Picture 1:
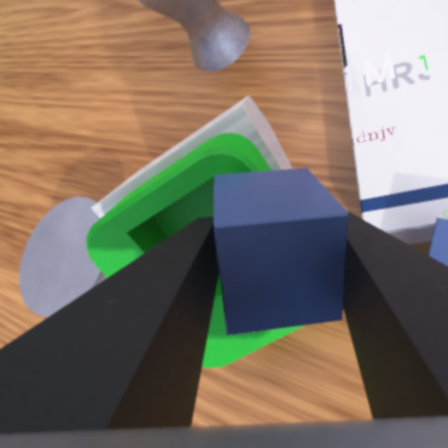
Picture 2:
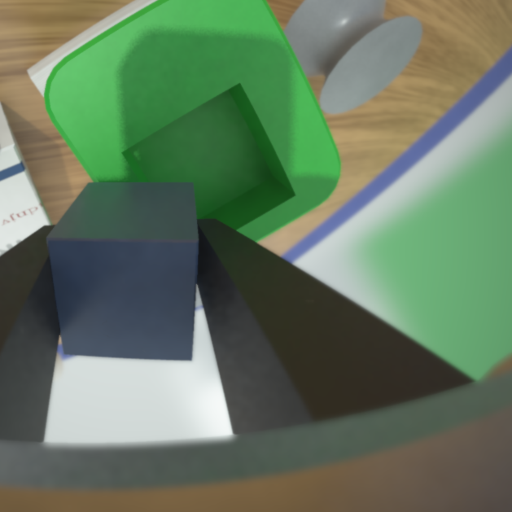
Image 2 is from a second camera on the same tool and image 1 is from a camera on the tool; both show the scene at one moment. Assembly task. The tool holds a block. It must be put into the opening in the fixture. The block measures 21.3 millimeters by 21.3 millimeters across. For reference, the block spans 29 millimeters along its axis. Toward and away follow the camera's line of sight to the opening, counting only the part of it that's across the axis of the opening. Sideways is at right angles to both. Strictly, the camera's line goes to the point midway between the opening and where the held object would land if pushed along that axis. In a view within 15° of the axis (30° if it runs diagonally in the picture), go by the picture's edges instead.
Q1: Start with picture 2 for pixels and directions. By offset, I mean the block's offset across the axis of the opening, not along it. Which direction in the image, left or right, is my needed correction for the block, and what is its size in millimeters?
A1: Right, 18.7 mm

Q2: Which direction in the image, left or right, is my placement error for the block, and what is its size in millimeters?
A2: Left, 18.7 mm

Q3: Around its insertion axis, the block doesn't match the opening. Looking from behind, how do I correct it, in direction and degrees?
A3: Counter-clockwise by 30°

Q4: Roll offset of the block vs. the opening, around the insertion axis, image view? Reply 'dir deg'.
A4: cw 30

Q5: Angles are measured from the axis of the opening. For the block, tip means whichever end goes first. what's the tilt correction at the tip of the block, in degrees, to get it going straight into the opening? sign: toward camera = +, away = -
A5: +3°

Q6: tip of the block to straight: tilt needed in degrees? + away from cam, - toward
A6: -3°

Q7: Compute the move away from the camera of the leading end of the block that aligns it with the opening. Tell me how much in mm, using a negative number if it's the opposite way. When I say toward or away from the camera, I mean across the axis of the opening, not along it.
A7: -4.5

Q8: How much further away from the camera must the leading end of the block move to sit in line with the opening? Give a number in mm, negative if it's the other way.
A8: -4.5
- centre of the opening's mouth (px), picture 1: [204, 247]
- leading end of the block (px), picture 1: [263, 214]
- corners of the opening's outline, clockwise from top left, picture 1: [126, 232], [217, 174], [279, 262], [194, 309]
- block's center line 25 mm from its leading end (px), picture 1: [280, 266]
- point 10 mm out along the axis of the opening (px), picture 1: [198, 267]
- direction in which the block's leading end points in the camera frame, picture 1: [-0.15, -0.41, 0.90]
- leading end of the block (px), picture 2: [141, 230]
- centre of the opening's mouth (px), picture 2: [214, 174]
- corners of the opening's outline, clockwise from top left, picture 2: [121, 152], [240, 82], [295, 195], [188, 257]
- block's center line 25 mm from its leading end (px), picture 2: [126, 292]
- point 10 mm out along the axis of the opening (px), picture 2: [224, 187]
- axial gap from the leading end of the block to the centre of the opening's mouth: 4.4 mm
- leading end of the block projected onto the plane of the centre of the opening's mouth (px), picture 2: [140, 222]
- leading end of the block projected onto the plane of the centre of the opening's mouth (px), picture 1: [263, 207]
